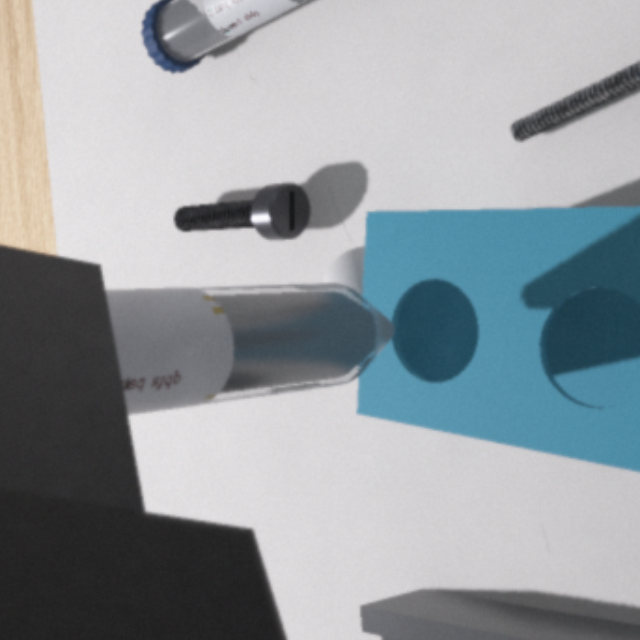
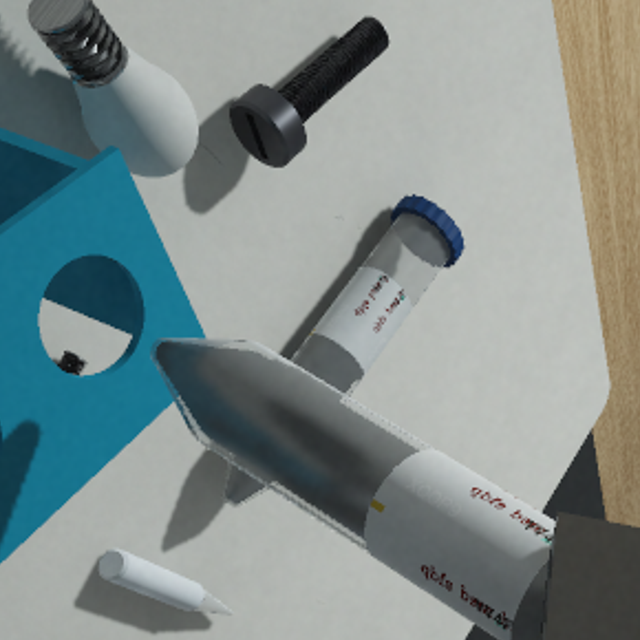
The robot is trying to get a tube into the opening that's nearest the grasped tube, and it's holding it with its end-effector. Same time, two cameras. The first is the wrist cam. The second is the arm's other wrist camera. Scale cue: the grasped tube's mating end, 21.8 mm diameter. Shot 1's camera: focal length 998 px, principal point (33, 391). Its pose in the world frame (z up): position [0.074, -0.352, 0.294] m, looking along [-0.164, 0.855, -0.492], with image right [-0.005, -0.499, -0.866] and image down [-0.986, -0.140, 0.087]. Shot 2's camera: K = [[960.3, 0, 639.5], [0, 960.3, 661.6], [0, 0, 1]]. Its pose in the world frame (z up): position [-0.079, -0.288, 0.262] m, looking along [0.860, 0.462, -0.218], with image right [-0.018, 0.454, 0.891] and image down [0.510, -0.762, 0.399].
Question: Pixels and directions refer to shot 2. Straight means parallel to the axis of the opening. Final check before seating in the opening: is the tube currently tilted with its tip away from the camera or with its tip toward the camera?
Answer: It is tilted with its tip 3.8° away from the camera.
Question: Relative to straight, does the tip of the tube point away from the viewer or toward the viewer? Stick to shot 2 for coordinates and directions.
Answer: away
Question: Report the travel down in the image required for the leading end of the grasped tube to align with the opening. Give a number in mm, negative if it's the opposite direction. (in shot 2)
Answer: -0.6
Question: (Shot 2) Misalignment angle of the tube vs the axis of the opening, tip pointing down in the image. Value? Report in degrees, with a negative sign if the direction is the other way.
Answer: -7.6
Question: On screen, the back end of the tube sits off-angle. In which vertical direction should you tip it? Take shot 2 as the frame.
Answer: Up
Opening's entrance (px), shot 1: (432, 331)
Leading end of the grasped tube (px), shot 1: (383, 330)
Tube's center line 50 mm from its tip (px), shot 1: (235, 342)
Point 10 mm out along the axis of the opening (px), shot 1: (403, 333)
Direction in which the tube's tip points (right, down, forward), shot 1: [0.78, -0.09, 0.61]
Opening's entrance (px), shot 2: (94, 318)
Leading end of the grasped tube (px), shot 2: (163, 350)
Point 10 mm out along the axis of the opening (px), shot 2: (134, 335)
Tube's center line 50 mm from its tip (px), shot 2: (354, 471)
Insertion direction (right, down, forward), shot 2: [-0.89, -0.40, 0.22]
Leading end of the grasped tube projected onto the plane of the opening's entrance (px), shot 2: (97, 323)
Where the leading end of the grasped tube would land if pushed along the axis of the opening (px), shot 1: (433, 326)
